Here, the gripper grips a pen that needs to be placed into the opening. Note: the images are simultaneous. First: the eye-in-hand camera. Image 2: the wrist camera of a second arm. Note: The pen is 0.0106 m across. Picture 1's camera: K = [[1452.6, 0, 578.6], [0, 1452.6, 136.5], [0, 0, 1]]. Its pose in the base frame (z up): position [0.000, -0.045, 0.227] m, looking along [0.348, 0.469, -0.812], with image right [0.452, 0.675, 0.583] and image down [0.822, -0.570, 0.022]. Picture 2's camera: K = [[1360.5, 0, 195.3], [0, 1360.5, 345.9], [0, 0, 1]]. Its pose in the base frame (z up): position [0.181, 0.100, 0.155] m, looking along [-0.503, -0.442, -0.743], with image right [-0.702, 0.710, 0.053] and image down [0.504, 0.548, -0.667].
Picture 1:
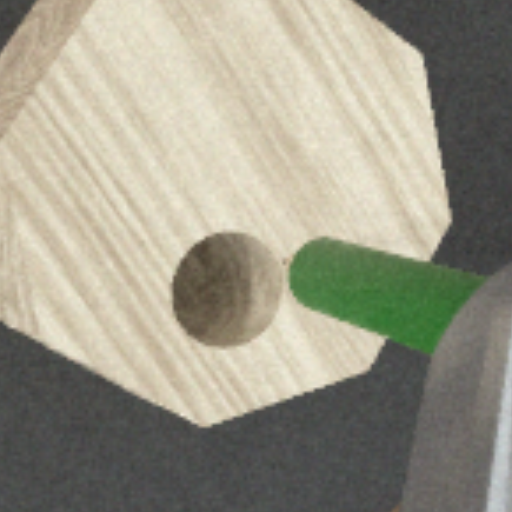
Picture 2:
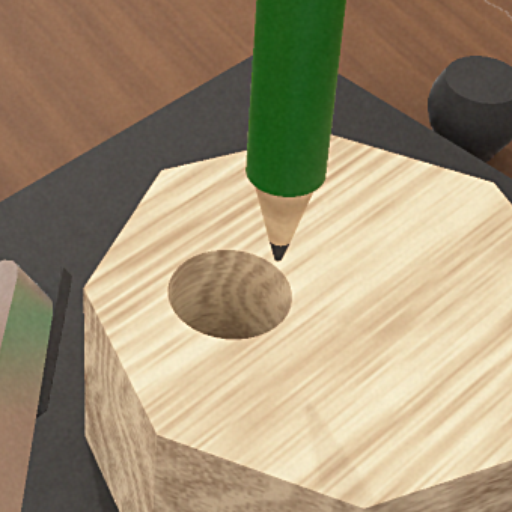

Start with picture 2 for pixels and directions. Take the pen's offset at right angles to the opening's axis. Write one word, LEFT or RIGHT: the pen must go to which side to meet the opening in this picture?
LEFT

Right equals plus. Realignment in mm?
-6.2 mm

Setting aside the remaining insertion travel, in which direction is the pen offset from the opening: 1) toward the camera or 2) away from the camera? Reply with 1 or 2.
1
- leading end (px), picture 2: [278, 259]

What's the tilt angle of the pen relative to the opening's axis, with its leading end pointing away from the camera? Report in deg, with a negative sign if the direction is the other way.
-3
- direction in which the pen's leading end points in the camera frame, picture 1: [-0.53, -0.04, 0.85]
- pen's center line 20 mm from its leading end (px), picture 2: [288, 141]

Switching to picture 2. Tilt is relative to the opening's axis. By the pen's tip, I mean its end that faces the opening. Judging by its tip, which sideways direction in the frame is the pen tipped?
Right

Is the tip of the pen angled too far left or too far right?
Too far right
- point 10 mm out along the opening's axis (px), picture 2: [235, 243]
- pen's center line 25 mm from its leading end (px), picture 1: [350, 282]
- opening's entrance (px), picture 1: [228, 289]
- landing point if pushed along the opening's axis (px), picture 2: [270, 312]
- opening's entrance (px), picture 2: [230, 293]
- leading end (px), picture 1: [285, 262]
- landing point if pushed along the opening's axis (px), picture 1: [256, 255]

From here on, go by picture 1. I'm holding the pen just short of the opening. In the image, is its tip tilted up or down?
Up
